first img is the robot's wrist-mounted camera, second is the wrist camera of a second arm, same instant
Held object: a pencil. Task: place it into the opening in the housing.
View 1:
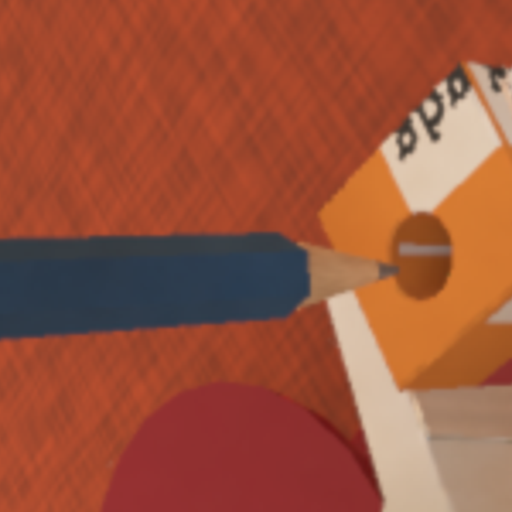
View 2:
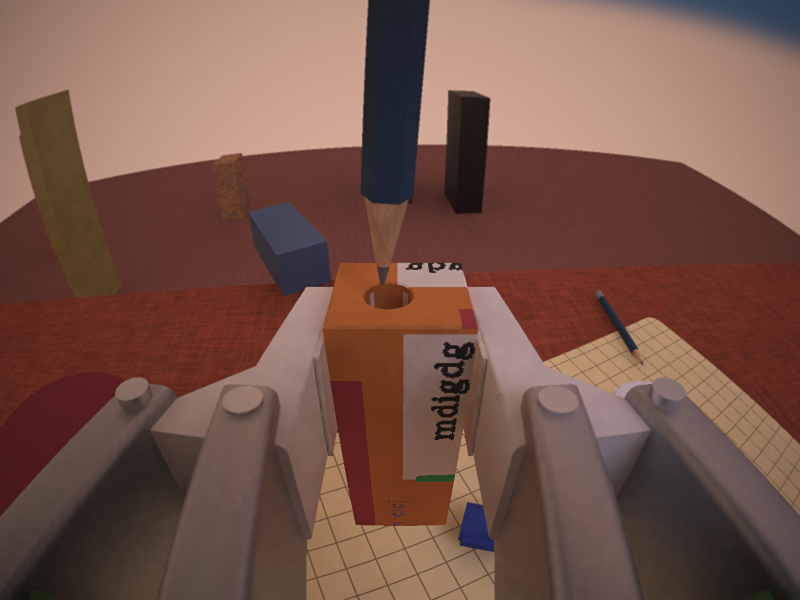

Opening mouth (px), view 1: (418, 255)
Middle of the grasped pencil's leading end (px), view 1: (396, 270)
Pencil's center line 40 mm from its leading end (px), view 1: (32, 287)
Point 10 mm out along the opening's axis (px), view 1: (334, 254)
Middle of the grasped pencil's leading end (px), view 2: (382, 283)
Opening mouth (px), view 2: (388, 294)
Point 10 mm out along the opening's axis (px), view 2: (387, 235)
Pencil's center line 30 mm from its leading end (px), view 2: (393, 79)
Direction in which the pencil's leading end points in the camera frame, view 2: [-0.07, 0.80, 0.60]
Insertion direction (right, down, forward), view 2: [0.00, 0.85, 0.53]
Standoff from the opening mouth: 2 mm
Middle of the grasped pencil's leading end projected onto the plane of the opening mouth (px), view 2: (382, 297)
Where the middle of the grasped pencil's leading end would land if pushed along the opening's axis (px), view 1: (416, 270)
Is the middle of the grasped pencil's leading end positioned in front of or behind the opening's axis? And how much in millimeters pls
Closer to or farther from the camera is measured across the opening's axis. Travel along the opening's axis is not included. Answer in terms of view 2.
In front, 1 mm
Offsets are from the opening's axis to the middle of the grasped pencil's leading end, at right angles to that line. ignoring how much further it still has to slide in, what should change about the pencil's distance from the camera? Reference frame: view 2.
make it farther
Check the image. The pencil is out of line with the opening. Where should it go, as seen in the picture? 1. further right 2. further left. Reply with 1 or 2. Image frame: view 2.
1
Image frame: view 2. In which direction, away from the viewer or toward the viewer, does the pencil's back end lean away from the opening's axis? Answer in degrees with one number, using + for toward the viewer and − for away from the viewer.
+5
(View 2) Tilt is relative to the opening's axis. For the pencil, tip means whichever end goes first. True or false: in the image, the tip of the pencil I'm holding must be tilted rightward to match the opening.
True
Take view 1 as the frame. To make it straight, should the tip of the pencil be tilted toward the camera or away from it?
The tip should be tilted 6° toward the camera.
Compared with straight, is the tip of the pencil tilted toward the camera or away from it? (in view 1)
The tip is tilted 6° away from the camera.
